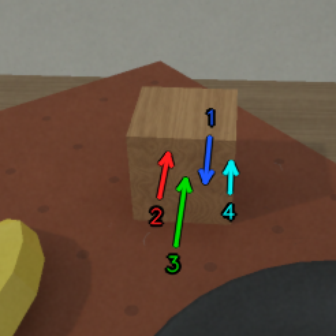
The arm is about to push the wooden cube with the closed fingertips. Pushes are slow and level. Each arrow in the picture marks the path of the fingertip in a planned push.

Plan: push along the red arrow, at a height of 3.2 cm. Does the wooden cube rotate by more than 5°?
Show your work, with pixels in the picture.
The push goes from (159, 197) to (168, 154).
In the picture, it goes mostly up.
The center of mass is at (185, 154).
The push's line passes left of the center of mass.
Pushing up, left of the center of mass, turns it clockwise.
Answer: Yes
